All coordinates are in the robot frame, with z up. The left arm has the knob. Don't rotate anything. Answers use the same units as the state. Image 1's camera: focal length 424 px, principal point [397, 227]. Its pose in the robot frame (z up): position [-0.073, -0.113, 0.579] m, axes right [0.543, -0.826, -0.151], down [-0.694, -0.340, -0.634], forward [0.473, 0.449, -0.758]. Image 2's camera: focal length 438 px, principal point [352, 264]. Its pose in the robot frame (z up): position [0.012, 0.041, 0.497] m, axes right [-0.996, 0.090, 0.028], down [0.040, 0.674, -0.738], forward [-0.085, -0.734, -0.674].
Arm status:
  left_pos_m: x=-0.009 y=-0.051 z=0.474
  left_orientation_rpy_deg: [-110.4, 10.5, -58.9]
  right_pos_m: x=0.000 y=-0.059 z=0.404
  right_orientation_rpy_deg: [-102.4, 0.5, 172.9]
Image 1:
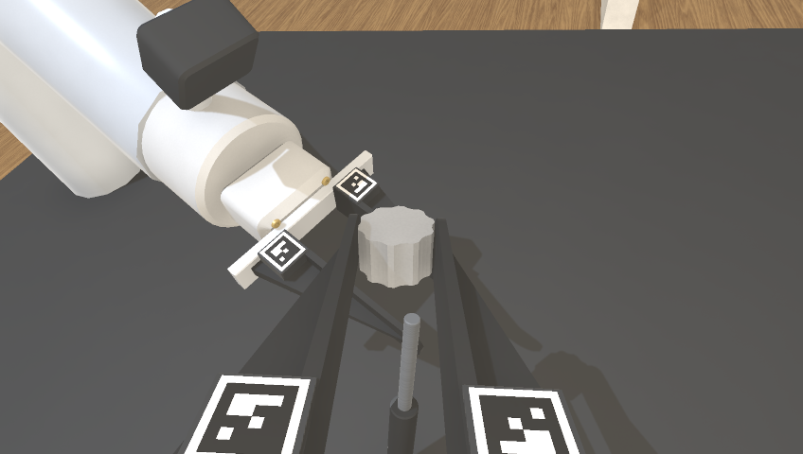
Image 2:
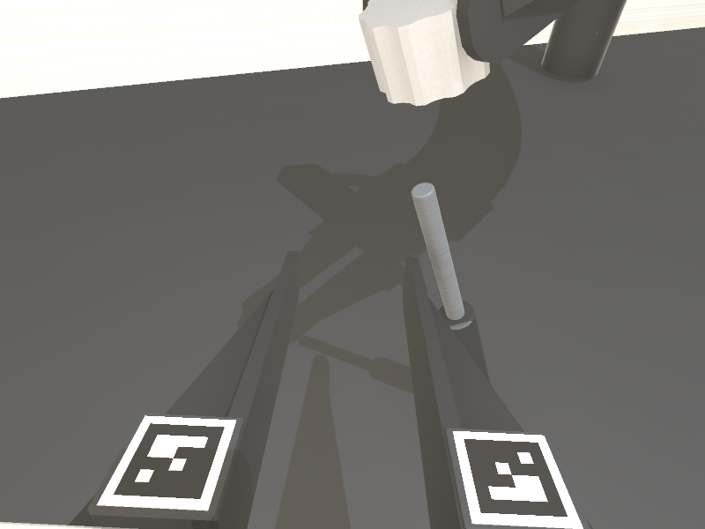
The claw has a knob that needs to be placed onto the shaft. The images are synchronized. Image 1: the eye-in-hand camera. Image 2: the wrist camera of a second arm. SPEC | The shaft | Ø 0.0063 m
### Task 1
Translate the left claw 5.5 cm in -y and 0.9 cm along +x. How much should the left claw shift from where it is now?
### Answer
x=0.009 y=-0.055 z=0.000
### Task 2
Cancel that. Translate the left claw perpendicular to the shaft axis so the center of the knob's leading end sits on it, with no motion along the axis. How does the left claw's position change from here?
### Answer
x=0.008 y=-0.003 z=-0.003
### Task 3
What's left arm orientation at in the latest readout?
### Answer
[-110.4, 10.5, -58.9]
